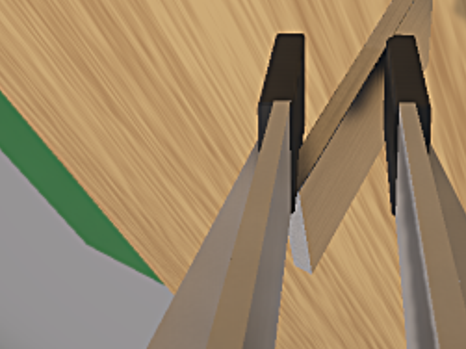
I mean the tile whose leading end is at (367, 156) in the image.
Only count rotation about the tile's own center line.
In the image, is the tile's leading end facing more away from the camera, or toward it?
Away
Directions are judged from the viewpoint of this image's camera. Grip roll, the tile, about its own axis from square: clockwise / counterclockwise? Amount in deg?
26.8 degrees clockwise
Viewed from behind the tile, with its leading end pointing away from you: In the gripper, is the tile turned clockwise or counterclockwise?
Clockwise
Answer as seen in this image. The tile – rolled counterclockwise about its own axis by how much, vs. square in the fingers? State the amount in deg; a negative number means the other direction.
-26.8
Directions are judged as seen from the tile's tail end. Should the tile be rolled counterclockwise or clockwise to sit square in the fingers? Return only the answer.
Counterclockwise
